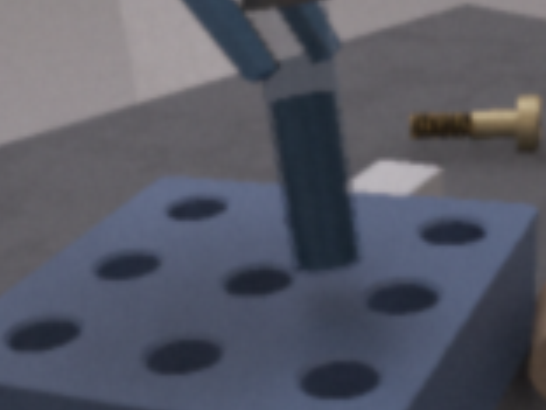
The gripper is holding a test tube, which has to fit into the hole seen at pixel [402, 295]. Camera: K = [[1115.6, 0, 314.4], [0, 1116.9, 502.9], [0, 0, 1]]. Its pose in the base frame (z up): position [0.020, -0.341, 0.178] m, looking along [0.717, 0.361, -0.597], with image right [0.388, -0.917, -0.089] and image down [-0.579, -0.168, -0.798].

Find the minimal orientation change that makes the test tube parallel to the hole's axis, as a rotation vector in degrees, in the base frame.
[8, -8, 0]
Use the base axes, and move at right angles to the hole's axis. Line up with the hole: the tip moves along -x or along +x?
+x
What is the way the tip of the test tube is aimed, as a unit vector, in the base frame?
[-0.13, -0.13, -0.98]
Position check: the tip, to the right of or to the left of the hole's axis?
Left
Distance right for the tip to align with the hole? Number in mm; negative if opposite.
18.9
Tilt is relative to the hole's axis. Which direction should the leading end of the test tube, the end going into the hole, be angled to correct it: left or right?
left
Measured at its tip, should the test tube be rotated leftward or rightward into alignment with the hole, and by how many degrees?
Leftward, 4.1°
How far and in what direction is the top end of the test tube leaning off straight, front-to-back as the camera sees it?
10.1° away from the camera
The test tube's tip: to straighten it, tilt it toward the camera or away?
Away, by 10.1°.
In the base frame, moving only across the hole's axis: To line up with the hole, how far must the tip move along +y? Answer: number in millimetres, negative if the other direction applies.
-18.2
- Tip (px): (328, 265)
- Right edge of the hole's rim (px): (438, 292)
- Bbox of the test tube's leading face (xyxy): [297, 256, 360, 275]
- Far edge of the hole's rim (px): (400, 279)
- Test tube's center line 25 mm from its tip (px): (313, 168)
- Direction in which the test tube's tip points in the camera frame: [0.16, 0.88, 0.44]
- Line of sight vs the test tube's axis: 75.5°
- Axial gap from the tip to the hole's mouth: 9.1 mm
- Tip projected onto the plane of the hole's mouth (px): (331, 297)
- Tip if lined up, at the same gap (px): (400, 263)
